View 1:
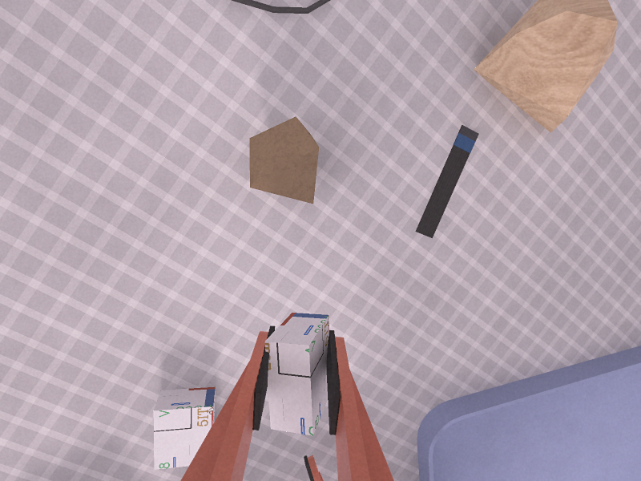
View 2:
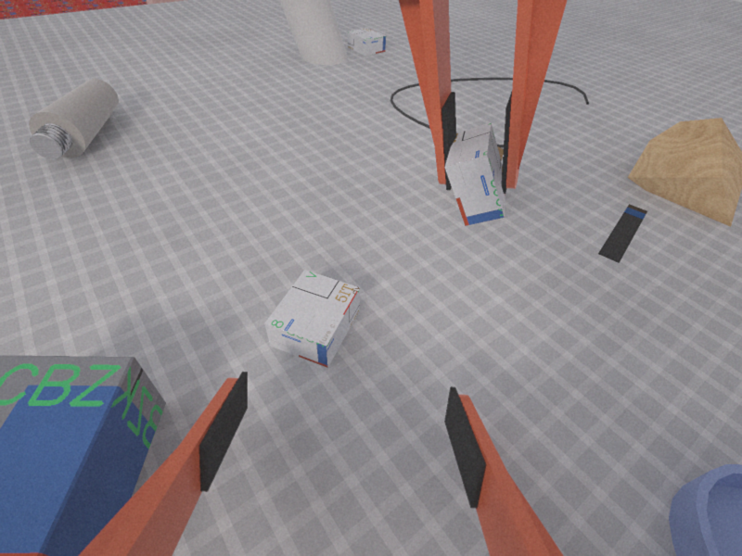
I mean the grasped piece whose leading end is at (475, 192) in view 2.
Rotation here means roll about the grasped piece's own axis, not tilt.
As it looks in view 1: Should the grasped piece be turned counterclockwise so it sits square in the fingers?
yes

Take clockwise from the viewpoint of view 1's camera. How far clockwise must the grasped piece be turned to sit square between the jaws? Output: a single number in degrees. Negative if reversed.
-17

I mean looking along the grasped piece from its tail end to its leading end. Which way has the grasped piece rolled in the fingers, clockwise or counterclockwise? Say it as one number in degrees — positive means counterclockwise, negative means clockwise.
-17

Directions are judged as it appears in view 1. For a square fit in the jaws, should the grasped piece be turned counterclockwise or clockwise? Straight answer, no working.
counterclockwise
